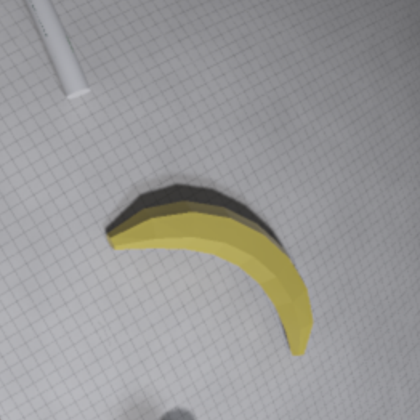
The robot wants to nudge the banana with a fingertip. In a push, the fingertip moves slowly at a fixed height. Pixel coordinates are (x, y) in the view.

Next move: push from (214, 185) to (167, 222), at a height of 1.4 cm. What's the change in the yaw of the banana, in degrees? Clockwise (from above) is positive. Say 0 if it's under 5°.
-13
